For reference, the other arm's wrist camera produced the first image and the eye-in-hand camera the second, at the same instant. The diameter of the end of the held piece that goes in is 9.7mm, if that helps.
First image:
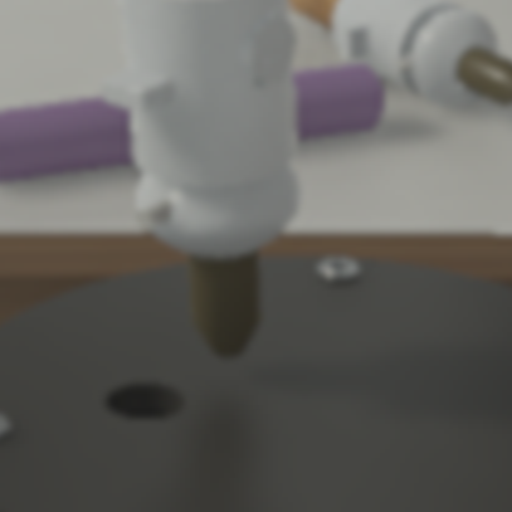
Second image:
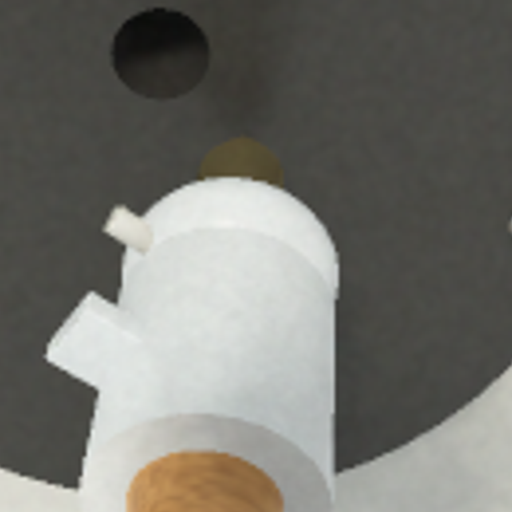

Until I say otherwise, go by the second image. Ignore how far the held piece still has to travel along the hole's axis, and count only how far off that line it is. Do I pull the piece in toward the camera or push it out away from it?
Pull it in toward the camera, 10.1 mm.
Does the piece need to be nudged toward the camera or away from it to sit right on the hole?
Toward it
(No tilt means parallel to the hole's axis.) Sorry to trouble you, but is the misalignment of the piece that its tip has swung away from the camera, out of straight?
Yes
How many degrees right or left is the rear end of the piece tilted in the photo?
4.6° left.
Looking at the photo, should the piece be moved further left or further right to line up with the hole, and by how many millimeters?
Further left, 9.4 mm
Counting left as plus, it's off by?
-9.4 mm
